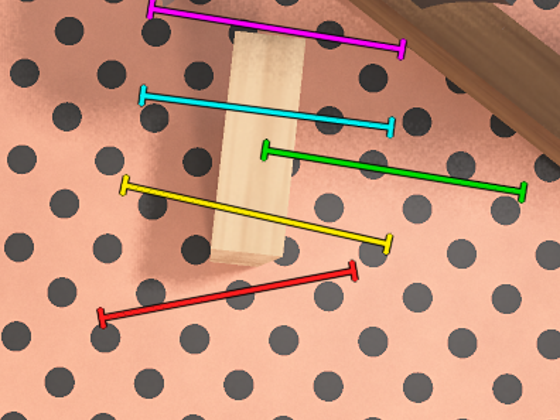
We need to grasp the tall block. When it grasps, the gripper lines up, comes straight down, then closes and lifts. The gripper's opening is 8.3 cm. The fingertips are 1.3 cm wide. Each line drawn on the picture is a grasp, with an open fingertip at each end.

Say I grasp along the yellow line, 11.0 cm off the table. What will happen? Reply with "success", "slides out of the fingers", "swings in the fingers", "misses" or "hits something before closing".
success
